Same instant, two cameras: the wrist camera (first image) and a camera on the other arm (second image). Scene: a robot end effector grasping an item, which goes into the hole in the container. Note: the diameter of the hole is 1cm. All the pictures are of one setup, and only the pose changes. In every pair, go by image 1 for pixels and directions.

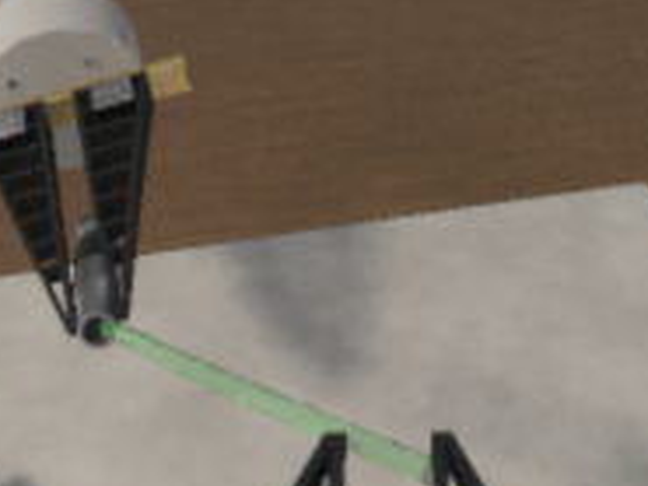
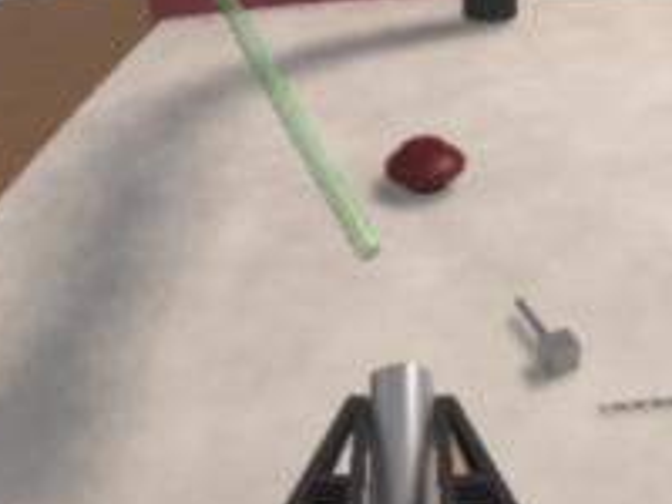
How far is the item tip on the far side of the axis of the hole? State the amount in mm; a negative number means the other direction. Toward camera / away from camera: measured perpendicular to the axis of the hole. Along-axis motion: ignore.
-11.8
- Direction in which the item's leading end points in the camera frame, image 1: [-0.68, -0.12, 0.72]

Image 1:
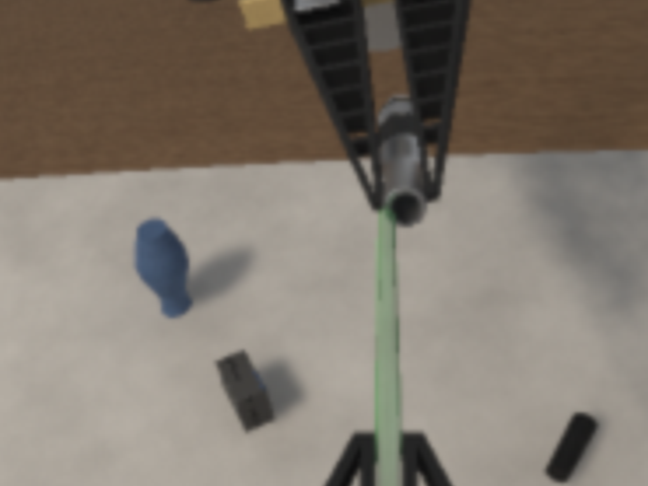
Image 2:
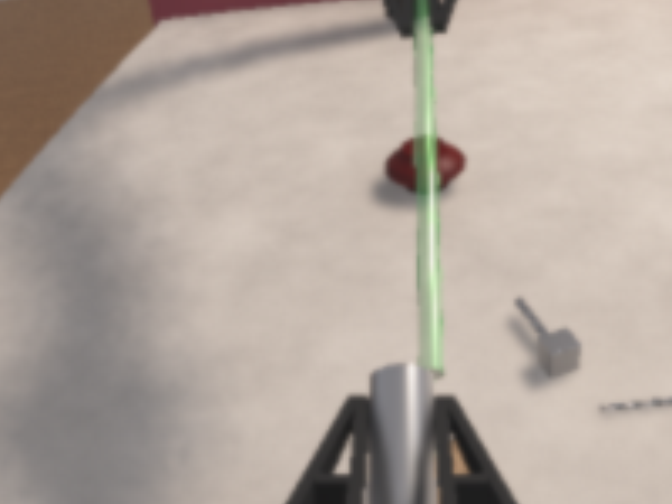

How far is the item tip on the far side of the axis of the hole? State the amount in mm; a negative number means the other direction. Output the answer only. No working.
2.2
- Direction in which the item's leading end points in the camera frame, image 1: [0.00, -0.41, 0.91]

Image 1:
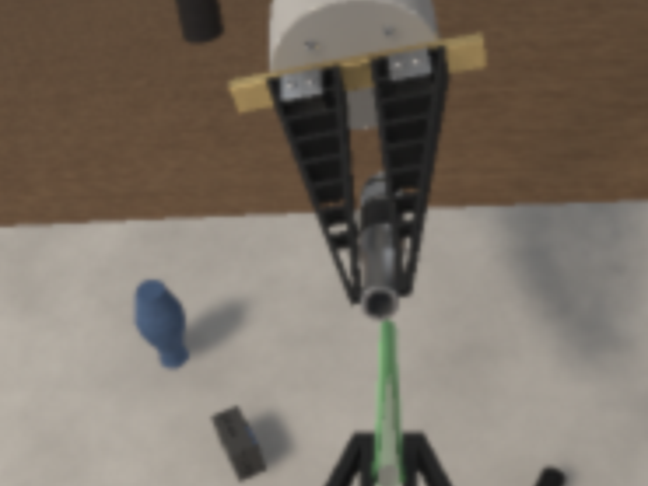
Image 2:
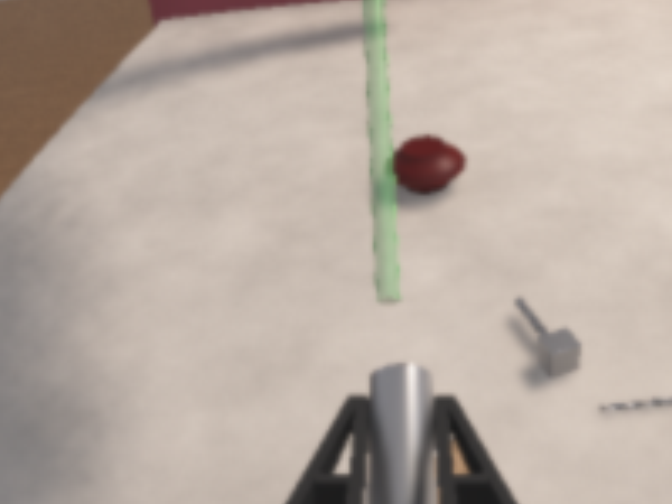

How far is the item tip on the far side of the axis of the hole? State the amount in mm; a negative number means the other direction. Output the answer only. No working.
-0.8
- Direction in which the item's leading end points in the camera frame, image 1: [0.00, -0.10, 0.99]

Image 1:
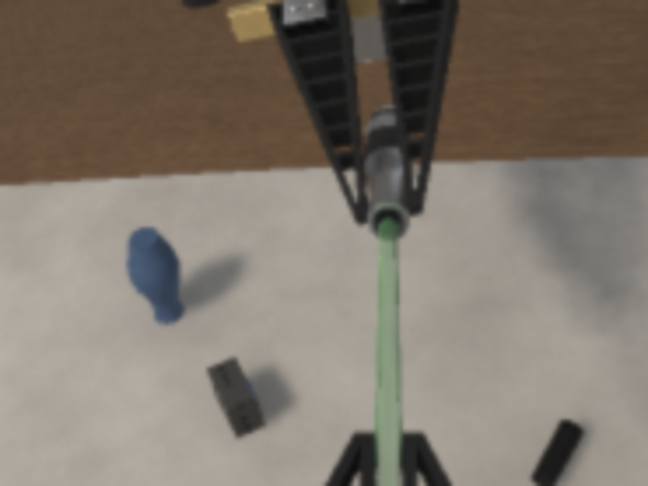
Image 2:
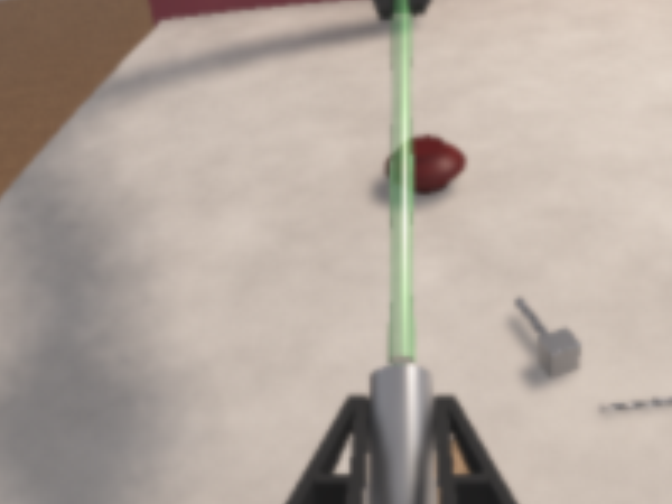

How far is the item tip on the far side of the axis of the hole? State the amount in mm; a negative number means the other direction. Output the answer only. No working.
0.0
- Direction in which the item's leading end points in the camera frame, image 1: [0.00, -0.38, 0.92]

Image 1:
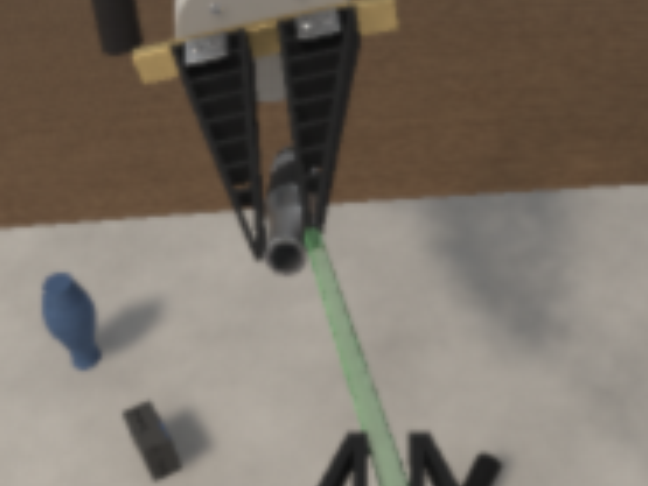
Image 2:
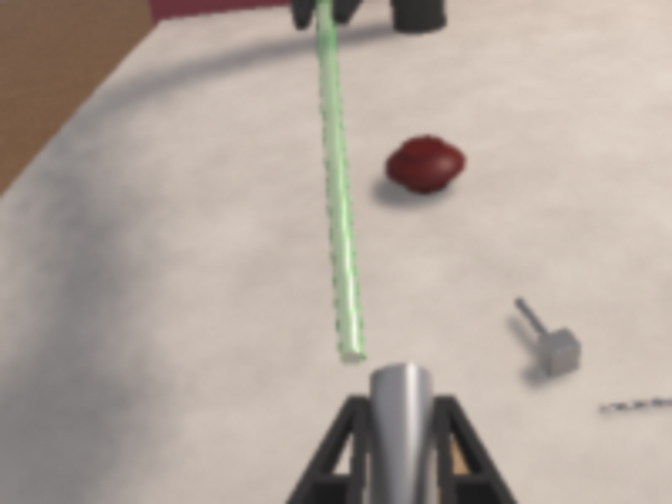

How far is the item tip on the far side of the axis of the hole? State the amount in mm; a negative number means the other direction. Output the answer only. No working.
-8.1
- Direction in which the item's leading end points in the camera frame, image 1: [-0.19, -0.36, 0.91]
